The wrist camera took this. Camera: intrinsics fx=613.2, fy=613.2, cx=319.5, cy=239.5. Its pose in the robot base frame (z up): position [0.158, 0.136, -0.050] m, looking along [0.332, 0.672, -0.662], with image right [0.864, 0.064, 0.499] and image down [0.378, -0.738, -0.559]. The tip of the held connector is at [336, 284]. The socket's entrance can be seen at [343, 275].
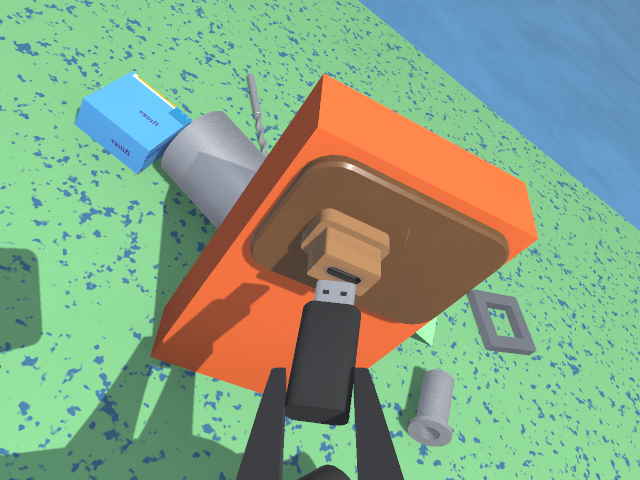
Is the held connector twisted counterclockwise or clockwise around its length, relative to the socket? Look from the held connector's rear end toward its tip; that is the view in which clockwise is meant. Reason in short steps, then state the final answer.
Across its tip, its midline runs from [317, 282] to [356, 286]
Matched to the socket, that would run from [319, 276] to [353, 292]
So it's rolled about 30° counterclockwise
So: Counterclockwise
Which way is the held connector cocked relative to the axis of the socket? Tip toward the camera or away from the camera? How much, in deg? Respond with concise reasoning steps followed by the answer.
If it were straight, the held connector would be seen about 52° from end-on
It's seen about 51° from end-on
Its rear end leans 52 - 51 = 1° toward the camera, so its tip points away from the camera
So: Away, 1°
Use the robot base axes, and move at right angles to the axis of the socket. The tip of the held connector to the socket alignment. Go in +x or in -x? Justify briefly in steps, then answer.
Move right ≈ 1.5 mm, along [0.87, 0.00, 0.49]
Move away from the camera ≈ 5.8 mm, along [0.49, 0.00, -0.87]
x: 1.5 × 0.87 + 5.8 × 0.49 = 4.1 mm
So: +x
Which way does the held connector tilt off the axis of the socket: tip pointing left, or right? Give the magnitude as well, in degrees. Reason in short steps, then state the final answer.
Tip at [336, 284]
20 mm back along its center line: [323, 366]
If it were straight, that would be at [331, 367]
The difference has a component of 8.1 px left
At about 5.33 px/mm, that's 8.1 / 5.33 = 1.5 mm
Its rear end leans asin(1.5 / 20) = 4° that way, so its tip points right
So: Right, 4°
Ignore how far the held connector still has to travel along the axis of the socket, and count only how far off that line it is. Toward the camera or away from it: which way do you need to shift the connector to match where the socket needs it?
Away
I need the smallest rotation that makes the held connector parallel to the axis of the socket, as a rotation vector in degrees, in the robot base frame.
[-2, 0, 4]
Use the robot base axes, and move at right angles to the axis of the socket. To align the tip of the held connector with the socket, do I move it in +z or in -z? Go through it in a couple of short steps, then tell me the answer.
Move right ≈ 1.5 mm, along [0.87, 0.00, 0.49]
Move away from the camera ≈ 5.8 mm, along [0.49, 0.00, -0.87]
z: 1.5 × 0.49 + 5.8 × -0.87 = -4.3 mm
So: -z
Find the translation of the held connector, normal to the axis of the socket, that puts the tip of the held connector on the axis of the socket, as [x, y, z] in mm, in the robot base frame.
[4.1, 0.0, -4.3]
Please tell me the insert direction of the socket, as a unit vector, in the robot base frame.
[0.00, 1.00, 0.00]
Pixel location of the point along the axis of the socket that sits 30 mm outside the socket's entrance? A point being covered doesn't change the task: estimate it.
[337, 397]
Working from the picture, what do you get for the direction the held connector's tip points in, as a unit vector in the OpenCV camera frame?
[0.14, -0.73, 0.67]
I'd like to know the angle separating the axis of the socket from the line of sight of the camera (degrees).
51°
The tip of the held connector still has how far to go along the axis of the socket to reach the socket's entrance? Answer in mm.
7.1 mm
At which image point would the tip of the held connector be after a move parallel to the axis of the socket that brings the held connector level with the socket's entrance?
[338, 258]
